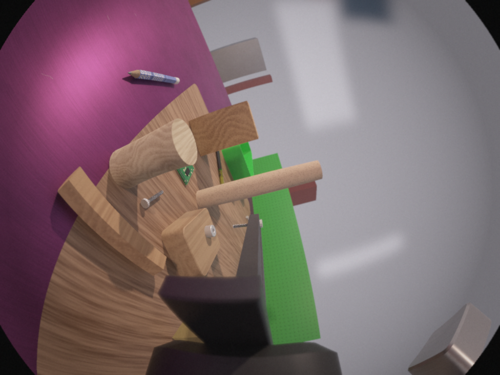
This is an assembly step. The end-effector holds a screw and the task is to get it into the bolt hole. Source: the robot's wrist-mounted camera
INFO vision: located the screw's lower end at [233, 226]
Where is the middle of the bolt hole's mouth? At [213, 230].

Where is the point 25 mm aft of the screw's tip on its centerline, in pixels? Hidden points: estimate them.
[260, 223]

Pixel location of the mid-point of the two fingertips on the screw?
[255, 221]

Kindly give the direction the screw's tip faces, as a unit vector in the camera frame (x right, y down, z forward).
[-0.99, 0.12, 0.09]

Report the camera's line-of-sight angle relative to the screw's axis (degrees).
78 deg

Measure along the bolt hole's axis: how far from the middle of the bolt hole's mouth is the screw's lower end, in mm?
19 mm

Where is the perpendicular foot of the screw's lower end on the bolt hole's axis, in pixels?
[233, 227]

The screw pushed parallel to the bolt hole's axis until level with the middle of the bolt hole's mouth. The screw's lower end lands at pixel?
[213, 230]

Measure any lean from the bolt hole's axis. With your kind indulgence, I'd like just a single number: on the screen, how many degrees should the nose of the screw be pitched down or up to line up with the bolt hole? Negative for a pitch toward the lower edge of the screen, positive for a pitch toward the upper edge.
-6°

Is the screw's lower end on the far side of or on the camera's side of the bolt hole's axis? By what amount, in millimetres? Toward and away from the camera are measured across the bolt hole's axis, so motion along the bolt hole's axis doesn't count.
Can't tell exactly from this view: somewhere between 7 mm to the camera's side and 4 mm to the far side. A closer look or another angle would help.
